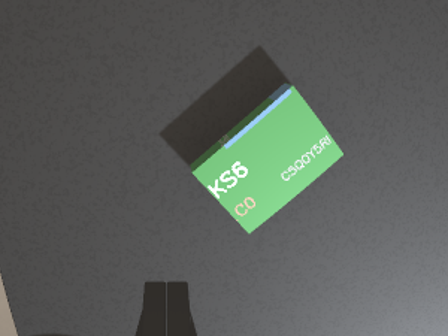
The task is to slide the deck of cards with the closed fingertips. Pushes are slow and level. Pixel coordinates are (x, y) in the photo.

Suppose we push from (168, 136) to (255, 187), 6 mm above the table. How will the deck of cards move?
It slides, and turns counterclockwise by about 45° (seen from above).
